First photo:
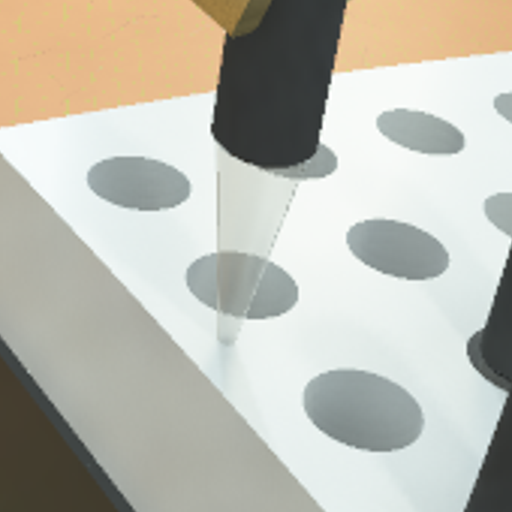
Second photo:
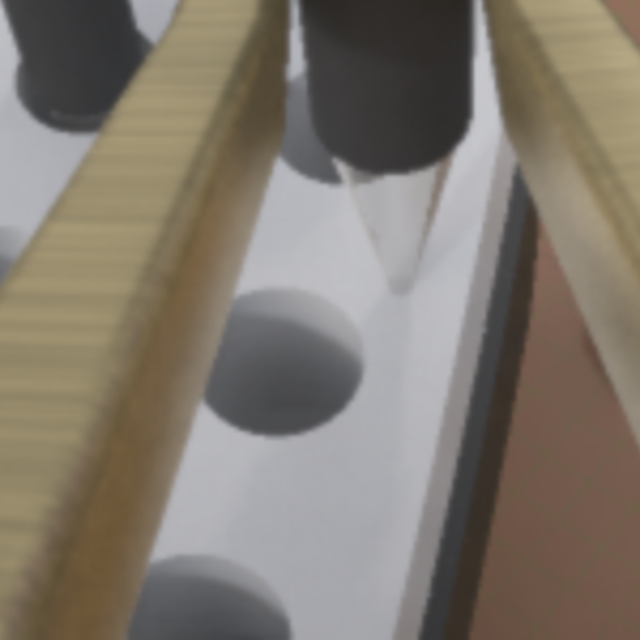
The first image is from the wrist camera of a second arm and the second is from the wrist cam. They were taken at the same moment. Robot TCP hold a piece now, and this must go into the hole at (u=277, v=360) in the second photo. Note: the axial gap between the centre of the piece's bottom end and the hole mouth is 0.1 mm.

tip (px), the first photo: (226, 340)
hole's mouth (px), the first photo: (242, 284)
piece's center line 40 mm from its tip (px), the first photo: (274, 80)
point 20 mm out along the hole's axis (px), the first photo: (264, 166)
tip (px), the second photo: (400, 285)
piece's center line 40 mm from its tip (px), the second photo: (389, 51)
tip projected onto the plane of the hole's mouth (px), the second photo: (400, 286)
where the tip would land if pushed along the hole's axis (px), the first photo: (225, 341)

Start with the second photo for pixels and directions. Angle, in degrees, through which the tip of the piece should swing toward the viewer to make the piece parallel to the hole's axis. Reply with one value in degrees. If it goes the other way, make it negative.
0.0

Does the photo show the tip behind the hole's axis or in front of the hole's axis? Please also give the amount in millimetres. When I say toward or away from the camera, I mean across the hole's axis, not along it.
behind, 7 mm

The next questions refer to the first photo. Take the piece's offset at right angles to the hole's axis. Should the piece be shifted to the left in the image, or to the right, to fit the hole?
It should be shifted to the right.

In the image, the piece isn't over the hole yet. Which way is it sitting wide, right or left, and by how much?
Left, 1 mm
